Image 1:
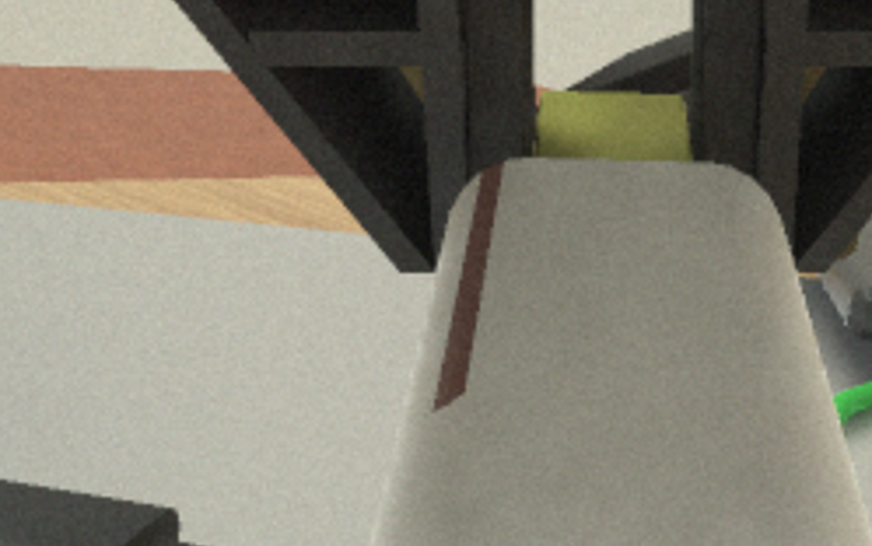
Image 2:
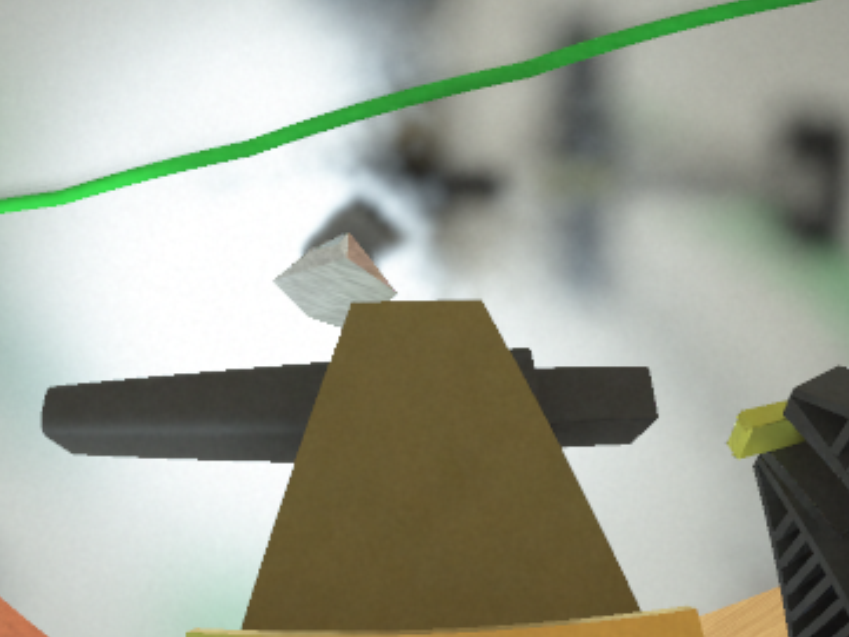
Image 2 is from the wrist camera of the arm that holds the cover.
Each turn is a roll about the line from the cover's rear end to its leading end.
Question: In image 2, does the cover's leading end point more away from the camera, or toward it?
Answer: Away
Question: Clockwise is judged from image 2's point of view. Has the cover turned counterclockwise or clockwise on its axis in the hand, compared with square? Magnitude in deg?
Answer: 18 degrees clockwise
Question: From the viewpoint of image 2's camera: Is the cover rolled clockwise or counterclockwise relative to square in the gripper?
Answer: Clockwise
